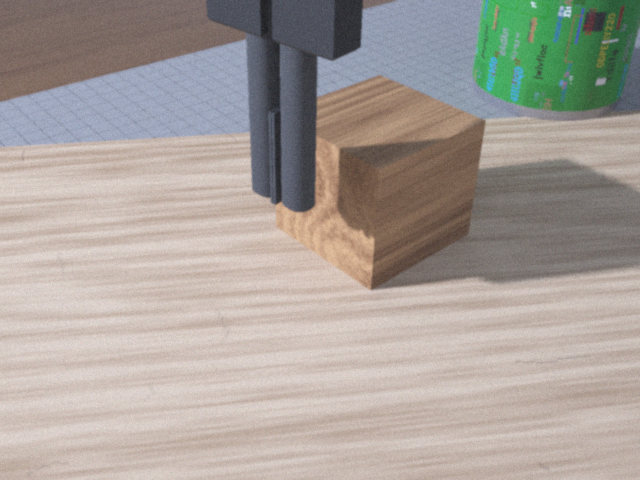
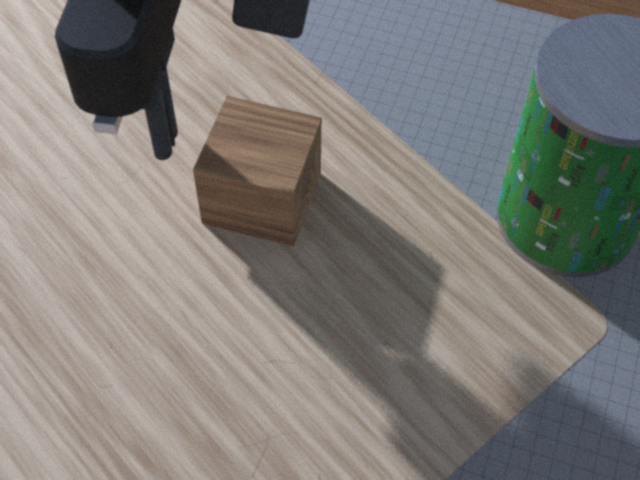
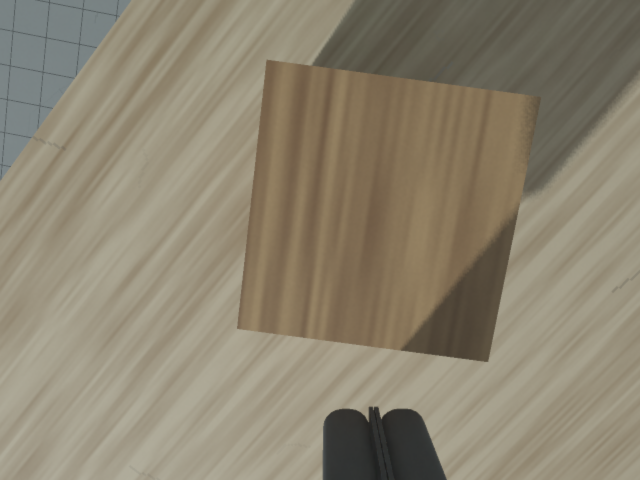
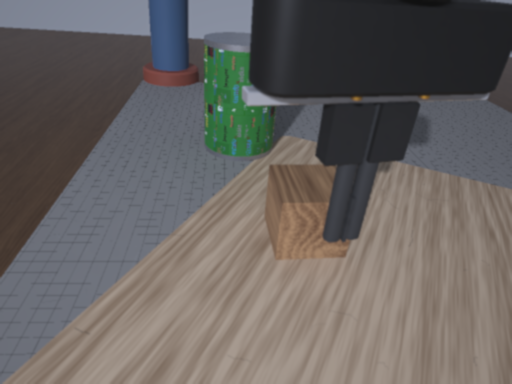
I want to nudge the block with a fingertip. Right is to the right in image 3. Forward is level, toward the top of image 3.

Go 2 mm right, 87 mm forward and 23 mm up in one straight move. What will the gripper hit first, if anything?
The block
